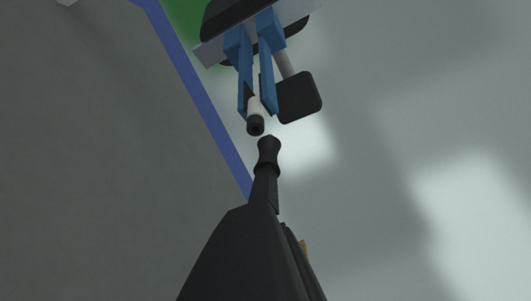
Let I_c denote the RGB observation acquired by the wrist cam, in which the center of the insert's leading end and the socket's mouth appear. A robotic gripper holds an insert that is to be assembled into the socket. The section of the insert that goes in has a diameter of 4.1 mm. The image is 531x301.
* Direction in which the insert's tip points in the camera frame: [0.08, -0.62, 0.78]
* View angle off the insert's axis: 36°
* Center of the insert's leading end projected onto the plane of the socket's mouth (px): (269, 124)

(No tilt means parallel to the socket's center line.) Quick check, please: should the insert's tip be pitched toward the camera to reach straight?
Yes

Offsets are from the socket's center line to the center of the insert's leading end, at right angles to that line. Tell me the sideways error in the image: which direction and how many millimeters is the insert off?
Right, 6.8 mm
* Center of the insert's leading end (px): (269, 137)
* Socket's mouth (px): (255, 129)

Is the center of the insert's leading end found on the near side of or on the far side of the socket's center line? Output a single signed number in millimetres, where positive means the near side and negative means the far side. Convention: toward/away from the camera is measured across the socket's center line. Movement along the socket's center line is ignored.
3.1

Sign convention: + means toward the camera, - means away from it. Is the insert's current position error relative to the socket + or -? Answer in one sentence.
The error is +.
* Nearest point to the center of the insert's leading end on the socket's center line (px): (255, 142)
